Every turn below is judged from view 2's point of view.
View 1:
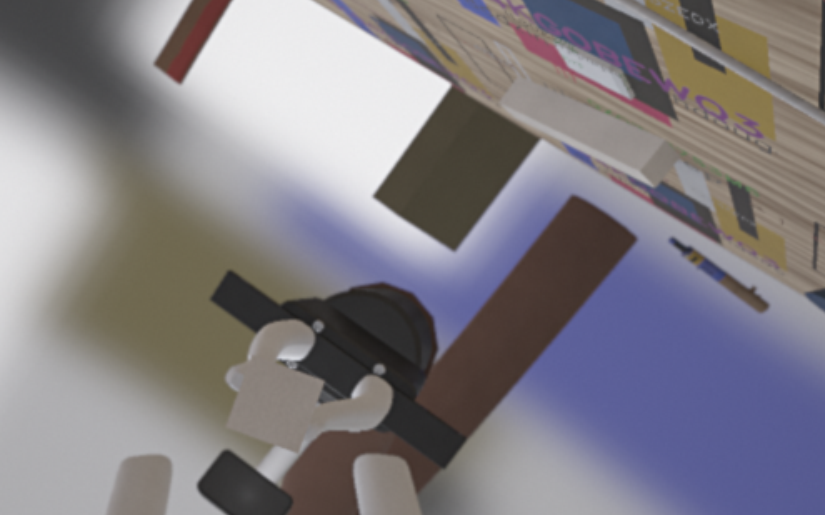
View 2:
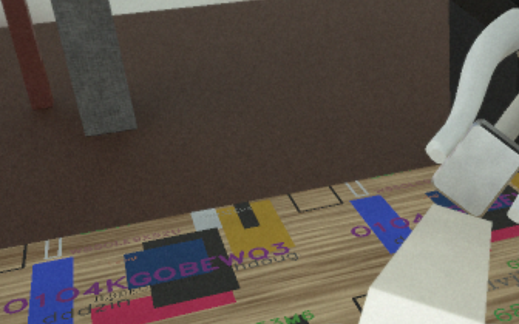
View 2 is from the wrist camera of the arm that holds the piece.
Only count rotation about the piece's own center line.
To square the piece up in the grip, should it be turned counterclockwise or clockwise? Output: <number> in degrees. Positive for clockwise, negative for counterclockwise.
-17
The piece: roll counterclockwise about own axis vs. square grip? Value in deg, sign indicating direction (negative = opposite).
-17
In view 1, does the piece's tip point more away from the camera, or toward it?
Toward
